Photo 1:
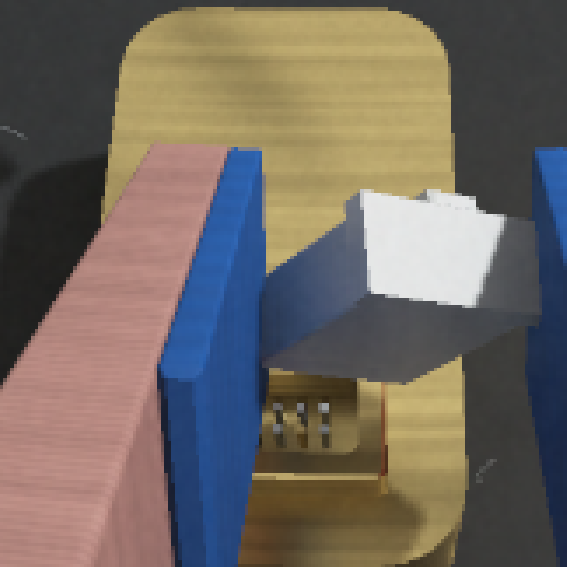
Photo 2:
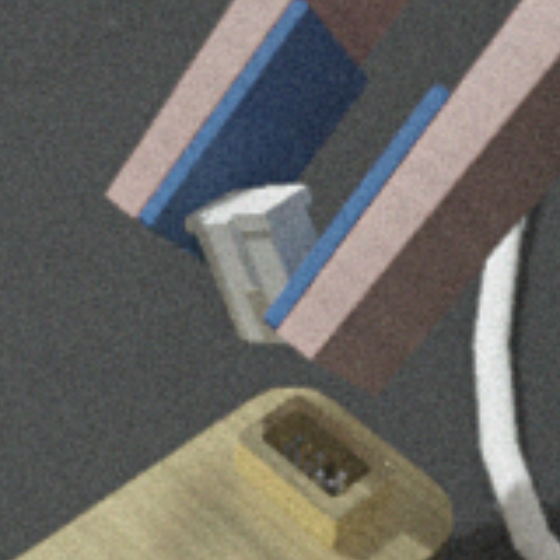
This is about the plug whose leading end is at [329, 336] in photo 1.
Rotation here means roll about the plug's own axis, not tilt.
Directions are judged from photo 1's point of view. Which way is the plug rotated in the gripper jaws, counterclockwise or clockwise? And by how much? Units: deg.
Counterclockwise, 6.1 degrees
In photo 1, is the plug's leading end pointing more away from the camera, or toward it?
Away
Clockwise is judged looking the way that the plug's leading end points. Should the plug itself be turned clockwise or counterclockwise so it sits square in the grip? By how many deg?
Clockwise, 6.1 degrees
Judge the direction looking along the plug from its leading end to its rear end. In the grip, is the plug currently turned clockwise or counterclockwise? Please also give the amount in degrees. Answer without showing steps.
Clockwise, 6.1 degrees
